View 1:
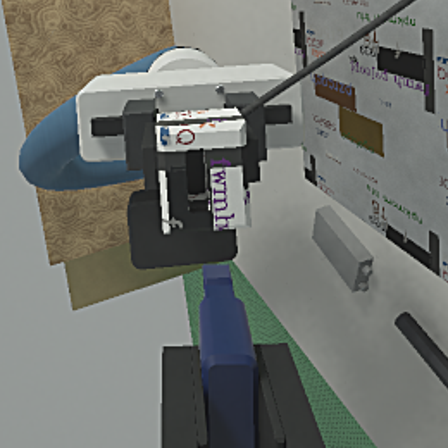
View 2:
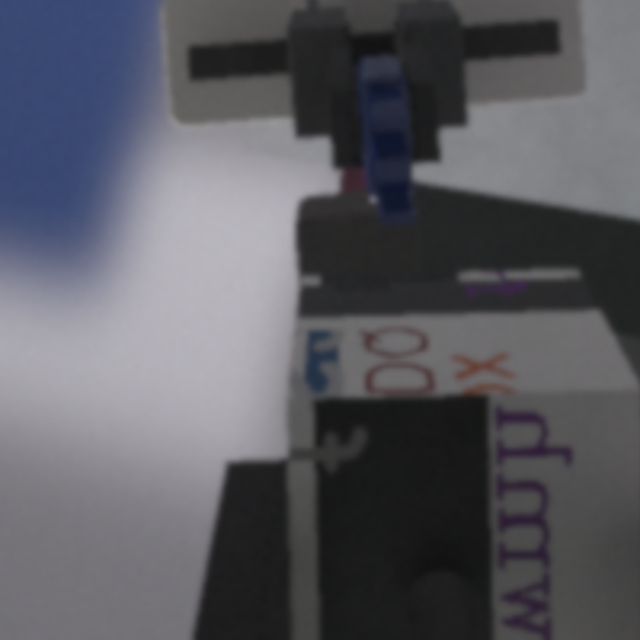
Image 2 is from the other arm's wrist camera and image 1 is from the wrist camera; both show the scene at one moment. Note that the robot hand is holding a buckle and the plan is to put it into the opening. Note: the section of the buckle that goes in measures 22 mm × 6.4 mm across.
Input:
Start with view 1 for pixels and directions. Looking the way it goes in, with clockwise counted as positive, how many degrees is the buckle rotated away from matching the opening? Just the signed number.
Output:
+3
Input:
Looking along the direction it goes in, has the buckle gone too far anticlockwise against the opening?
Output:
No
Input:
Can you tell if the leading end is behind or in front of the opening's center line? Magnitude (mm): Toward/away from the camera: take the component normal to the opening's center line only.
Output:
9.9 mm behind
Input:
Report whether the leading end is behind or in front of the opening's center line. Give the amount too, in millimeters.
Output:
9.9 mm behind
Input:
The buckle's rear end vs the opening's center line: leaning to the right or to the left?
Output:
left
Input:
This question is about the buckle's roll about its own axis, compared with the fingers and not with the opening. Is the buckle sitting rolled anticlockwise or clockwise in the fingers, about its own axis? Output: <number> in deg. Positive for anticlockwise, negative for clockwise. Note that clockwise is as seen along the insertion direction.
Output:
0
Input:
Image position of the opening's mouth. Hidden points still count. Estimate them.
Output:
[197, 180]
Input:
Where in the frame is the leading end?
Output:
[216, 304]
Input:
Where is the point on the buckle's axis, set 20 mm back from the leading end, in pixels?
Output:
[223, 367]
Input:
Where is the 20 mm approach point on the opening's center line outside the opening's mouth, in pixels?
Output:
[201, 204]
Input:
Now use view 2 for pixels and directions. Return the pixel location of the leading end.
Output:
[395, 171]
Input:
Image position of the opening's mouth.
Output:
[419, 425]
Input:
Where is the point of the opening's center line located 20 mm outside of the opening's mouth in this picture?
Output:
[407, 331]
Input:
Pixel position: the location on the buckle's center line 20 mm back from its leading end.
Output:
[386, 135]
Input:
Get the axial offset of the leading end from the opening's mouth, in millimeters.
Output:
54.8
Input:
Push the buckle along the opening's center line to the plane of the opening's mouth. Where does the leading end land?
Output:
[419, 343]
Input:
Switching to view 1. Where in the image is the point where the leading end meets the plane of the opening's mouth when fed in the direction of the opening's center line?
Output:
[200, 208]
